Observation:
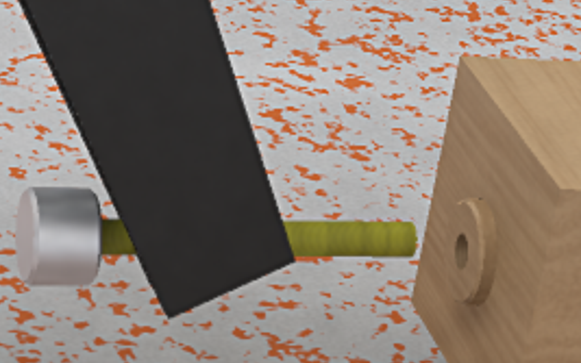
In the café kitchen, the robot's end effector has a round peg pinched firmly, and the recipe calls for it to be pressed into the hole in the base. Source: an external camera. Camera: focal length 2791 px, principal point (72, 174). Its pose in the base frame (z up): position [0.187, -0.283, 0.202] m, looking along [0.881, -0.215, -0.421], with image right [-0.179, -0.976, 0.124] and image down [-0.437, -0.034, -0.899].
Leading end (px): (411, 239)
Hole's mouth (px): (461, 251)
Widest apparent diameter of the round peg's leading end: 35 px
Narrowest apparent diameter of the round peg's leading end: 12 px
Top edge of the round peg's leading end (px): (411, 221)
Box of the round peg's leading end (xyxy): [405, 221, 417, 257]
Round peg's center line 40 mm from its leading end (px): (80, 236)
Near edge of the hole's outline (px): (468, 252)
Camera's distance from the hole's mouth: 33.3 cm
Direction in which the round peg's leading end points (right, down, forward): [0.97, 0.01, 0.22]
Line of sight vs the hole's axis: 70 deg
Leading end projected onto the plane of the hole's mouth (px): (458, 240)

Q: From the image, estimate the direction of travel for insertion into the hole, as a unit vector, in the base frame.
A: [0.00, -1.00, 0.00]

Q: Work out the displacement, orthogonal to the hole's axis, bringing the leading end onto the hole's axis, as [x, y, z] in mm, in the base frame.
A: [-1.4, 0.0, -0.7]

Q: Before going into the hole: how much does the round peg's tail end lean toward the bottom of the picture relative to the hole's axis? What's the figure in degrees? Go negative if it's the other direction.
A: 1

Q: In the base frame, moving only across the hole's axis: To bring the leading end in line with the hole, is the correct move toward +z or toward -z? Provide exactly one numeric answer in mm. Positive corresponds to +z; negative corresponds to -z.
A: -1
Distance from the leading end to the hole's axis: 2 mm
